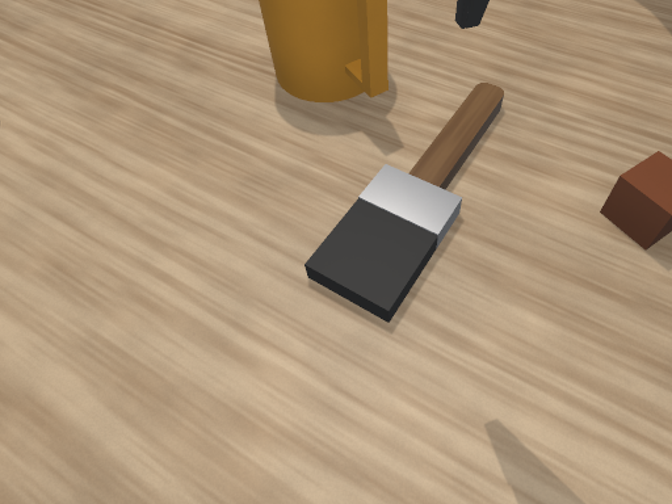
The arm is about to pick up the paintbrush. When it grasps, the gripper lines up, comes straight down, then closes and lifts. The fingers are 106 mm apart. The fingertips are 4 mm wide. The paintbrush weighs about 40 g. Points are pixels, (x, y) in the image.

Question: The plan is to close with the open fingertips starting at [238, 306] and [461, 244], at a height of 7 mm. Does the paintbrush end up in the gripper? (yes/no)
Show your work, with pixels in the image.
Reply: Way in: clear.
The fingers overlap it by 5 mm from their tips.
They meet a corner or a slope.
That's too steep for friction to hold.
Answer: no
